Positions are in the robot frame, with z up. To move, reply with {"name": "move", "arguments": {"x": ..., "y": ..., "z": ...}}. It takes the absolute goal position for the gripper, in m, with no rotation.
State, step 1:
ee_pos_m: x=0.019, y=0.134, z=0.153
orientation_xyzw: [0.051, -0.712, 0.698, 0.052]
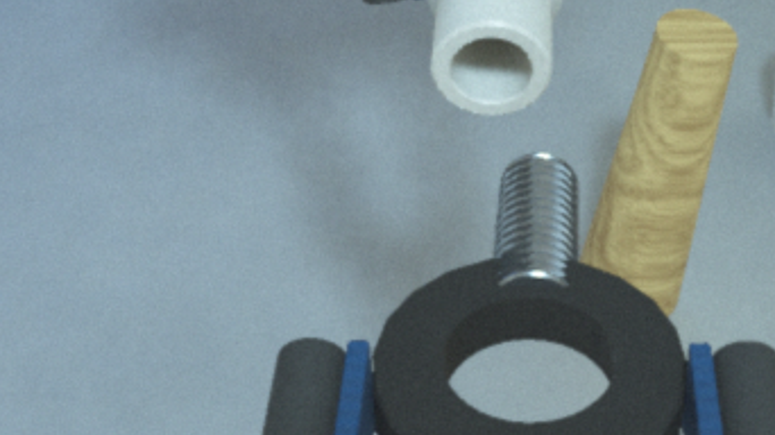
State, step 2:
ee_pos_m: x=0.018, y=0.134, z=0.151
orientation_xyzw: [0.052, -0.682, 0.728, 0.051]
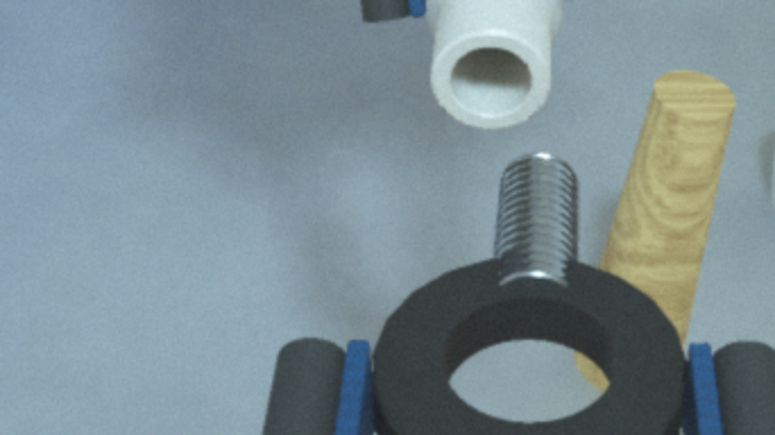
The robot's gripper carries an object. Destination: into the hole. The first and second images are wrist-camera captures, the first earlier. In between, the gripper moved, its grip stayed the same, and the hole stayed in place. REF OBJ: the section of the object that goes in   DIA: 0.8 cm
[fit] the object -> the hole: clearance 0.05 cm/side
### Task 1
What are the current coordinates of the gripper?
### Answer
x=0.018, y=0.134, z=0.151

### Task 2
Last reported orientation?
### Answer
[0.052, -0.682, 0.728, 0.051]

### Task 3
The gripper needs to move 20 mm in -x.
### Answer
{"name": "move", "arguments": {"x": -0.002, "y": 0.134, "z": 0.151}}
